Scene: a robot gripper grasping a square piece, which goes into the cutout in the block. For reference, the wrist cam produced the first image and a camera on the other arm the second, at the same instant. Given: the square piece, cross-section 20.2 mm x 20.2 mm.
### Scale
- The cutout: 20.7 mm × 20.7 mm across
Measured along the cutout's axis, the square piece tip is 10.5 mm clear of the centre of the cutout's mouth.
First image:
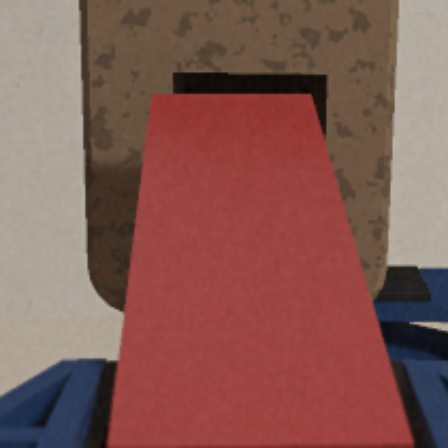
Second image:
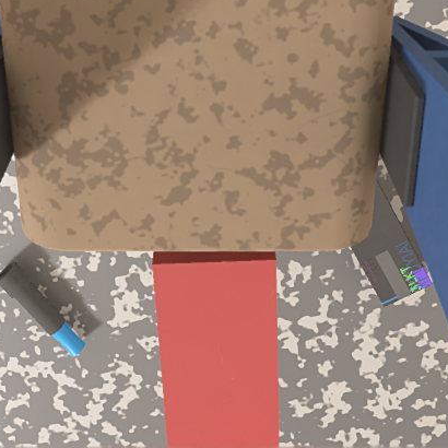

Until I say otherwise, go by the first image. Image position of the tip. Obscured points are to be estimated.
(231, 171)
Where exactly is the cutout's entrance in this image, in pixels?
(249, 150)
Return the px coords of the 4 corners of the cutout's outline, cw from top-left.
(172, 72), (327, 74), (323, 225), (173, 224)
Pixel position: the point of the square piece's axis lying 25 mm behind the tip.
(235, 229)
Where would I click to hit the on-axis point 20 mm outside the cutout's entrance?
(249, 183)
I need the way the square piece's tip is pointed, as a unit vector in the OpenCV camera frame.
[-0.05, -0.43, 0.90]
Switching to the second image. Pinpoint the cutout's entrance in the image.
(210, 182)
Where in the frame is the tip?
(213, 226)
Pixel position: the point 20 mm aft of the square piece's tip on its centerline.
(218, 319)
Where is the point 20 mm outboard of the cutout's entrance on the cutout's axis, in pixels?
(210, 279)
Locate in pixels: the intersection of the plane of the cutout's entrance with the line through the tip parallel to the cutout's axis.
(213, 174)
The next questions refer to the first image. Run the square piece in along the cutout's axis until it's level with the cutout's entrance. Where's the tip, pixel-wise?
(232, 154)
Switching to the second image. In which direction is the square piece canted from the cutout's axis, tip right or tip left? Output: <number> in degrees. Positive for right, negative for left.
-3
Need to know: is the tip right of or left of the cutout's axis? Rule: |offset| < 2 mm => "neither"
neither
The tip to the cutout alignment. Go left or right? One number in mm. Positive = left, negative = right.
+0.5
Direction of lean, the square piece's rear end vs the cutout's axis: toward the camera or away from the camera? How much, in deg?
toward, 1°
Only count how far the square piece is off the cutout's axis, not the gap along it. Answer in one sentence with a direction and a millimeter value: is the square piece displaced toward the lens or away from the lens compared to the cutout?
It is displaced 2.3 mm away from the lens.
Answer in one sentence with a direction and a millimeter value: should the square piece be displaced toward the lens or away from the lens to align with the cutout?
It should be displaced 2.3 mm toward the lens.
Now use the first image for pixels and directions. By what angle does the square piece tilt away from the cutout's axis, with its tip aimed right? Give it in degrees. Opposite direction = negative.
-2
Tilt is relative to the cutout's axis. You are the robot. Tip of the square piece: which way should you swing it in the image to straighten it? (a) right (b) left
a
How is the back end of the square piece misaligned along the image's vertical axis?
Tilted down
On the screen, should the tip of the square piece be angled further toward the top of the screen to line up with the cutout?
No
